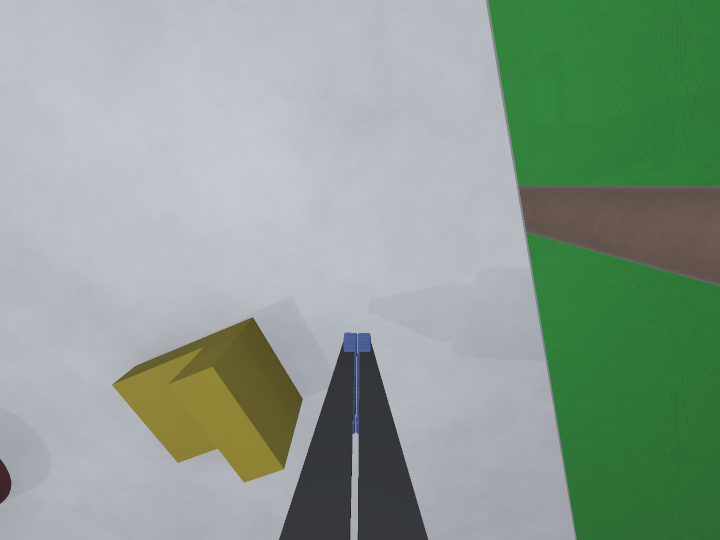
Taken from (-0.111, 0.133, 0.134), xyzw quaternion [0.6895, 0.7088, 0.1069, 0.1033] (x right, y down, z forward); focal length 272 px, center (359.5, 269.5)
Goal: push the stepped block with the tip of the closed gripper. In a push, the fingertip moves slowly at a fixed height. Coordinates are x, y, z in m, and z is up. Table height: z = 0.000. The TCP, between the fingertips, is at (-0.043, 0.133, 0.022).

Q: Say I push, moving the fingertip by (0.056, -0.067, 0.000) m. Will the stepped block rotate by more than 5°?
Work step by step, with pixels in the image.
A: The push goes from (357, 338) to (227, 429).
In the image, it goes mostly left.
The center of mass is at (222, 396). Projected to the push's height, it's at (214, 406).
The push's line passes below the center of mass.
Pushing left, below the center of mass, turns it clockwise.
Answer: Yes
